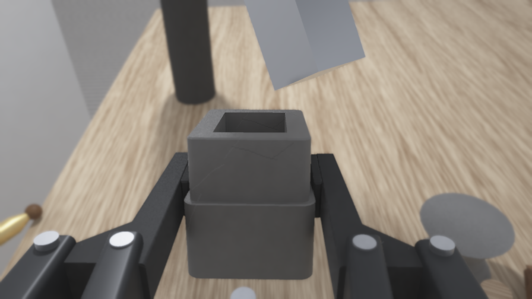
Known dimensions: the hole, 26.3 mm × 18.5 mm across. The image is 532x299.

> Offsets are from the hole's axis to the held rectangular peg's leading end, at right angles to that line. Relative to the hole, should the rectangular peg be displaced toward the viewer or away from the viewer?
Toward the viewer
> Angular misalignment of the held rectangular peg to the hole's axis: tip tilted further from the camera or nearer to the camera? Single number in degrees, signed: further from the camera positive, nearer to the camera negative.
-10
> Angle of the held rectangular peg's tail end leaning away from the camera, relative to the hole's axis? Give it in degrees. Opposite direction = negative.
10
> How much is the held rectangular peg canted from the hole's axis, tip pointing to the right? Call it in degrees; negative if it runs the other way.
20
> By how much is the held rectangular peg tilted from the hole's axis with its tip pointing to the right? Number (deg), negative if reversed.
20
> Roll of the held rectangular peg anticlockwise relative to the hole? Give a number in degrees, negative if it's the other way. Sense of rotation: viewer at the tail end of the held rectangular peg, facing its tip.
31
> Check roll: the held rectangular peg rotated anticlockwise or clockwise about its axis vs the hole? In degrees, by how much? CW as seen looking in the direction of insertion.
anticlockwise, 31°
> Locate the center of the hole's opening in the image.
(252, 121)
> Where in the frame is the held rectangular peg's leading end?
(317, 75)
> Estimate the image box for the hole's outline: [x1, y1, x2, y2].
[212, 112, 287, 132]
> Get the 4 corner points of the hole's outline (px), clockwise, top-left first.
(225, 112), (284, 112), (287, 132), (212, 132)
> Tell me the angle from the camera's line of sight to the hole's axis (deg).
78°
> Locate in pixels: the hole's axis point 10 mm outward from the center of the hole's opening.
(252, 85)
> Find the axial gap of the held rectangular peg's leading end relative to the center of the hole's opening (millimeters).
11.8 mm
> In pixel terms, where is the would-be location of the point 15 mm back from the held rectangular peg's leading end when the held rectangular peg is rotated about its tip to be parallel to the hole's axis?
(319, 21)
